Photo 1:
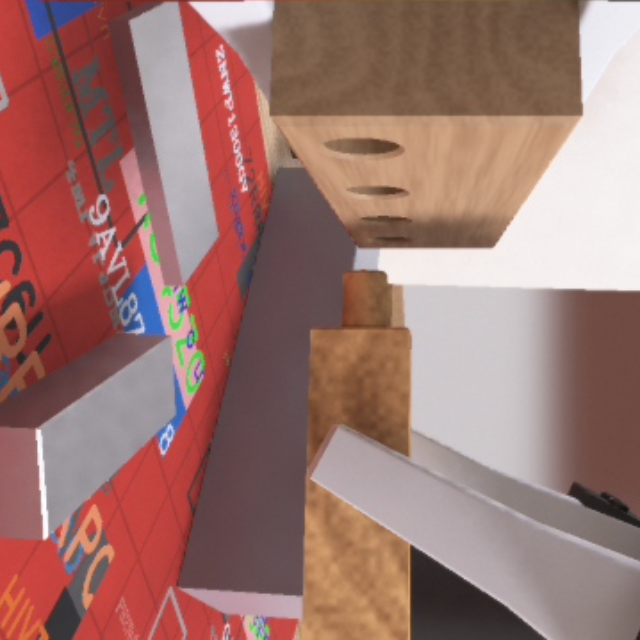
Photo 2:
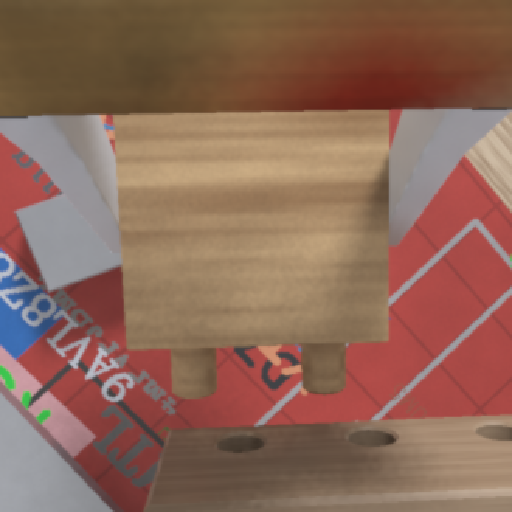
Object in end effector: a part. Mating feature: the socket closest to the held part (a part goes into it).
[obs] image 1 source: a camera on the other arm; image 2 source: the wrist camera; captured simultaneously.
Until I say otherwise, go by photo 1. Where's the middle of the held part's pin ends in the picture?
(369, 277)
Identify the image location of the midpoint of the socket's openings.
(388, 231)
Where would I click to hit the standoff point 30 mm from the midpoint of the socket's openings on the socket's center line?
(386, 388)
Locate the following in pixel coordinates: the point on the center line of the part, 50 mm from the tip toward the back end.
(365, 536)
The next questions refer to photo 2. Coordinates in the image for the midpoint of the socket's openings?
(306, 438)
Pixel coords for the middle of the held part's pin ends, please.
(259, 390)
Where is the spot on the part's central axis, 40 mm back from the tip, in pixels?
(254, 178)
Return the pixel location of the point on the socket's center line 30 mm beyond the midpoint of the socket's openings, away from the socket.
(303, 280)
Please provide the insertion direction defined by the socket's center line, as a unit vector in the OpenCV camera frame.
[0.02, 0.99, 0.15]
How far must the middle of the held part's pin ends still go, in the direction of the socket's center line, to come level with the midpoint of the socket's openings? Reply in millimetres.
8 mm
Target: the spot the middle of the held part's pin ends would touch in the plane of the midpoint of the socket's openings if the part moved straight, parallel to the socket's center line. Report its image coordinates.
(260, 432)
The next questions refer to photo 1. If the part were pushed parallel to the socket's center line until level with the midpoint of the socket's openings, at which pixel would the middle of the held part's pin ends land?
(369, 237)
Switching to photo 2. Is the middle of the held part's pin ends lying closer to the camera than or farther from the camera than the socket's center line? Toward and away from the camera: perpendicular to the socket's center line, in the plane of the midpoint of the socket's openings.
farther
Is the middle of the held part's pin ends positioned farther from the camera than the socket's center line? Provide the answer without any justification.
yes
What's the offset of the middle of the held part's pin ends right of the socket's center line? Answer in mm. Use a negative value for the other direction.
-9
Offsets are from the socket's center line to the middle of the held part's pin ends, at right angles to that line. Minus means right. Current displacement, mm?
9 mm
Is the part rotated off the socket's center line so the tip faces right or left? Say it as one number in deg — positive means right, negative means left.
0
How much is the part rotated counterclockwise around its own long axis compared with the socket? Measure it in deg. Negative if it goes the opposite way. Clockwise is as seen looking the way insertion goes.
-1
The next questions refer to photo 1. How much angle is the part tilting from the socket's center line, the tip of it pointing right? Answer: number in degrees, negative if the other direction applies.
0
